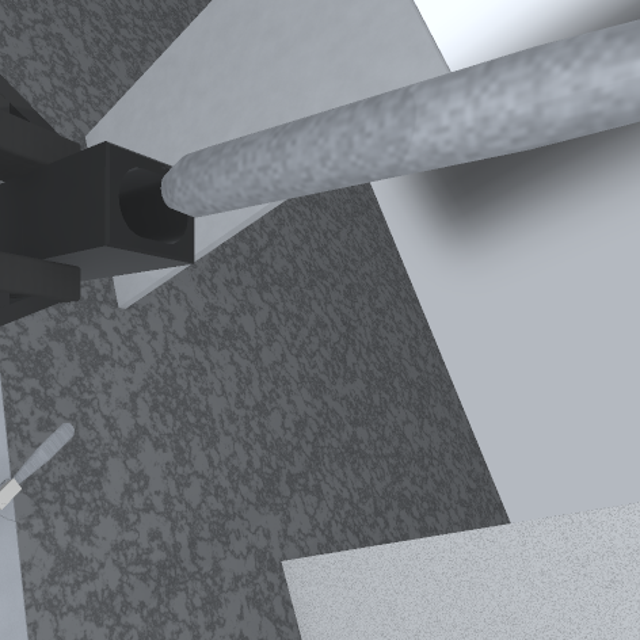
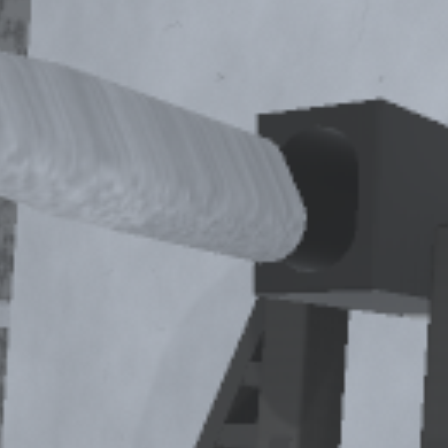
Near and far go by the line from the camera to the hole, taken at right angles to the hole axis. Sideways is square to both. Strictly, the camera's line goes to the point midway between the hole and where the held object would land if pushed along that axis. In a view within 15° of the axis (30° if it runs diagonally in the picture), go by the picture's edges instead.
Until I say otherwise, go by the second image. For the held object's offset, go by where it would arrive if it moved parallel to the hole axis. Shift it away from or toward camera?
Toward
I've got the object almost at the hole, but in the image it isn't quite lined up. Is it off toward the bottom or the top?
bottom
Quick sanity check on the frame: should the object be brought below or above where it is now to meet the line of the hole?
Above
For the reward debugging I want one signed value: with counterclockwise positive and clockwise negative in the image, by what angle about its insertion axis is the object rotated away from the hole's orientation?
25°
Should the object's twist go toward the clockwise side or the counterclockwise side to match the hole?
clockwise
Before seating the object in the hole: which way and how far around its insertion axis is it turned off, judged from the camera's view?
counterclockwise 25°
